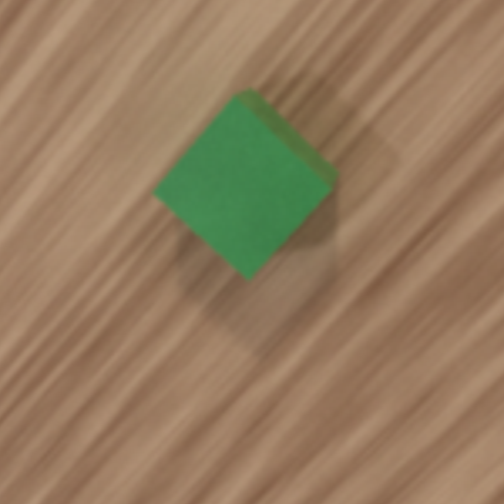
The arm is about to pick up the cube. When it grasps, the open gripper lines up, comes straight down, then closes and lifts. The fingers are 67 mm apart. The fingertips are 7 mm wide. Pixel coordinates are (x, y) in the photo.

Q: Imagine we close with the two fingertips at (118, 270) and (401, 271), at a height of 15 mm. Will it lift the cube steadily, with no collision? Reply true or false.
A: false
